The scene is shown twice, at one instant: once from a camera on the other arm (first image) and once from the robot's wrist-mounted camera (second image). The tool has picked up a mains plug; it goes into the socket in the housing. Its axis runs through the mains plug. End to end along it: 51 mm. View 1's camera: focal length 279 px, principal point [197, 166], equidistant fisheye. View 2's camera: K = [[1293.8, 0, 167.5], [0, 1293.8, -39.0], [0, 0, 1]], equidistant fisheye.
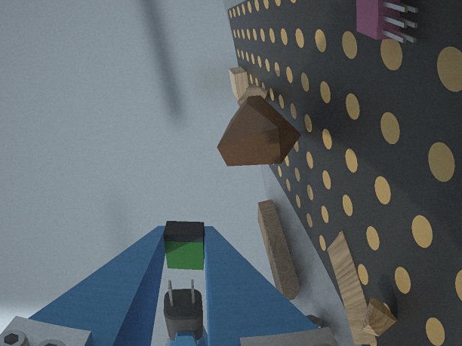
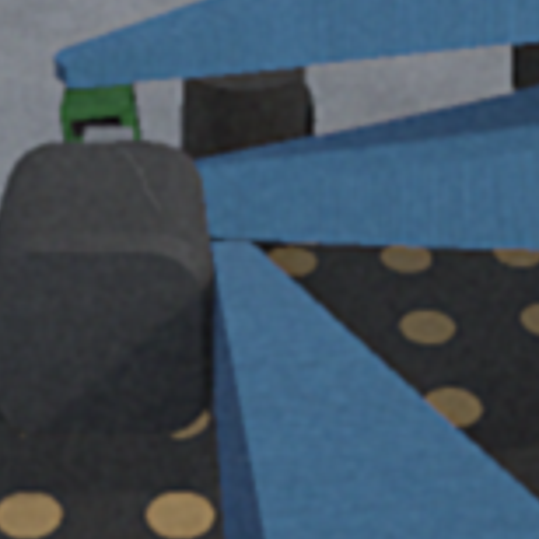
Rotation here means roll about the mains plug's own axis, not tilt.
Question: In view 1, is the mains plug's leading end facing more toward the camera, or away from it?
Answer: Toward
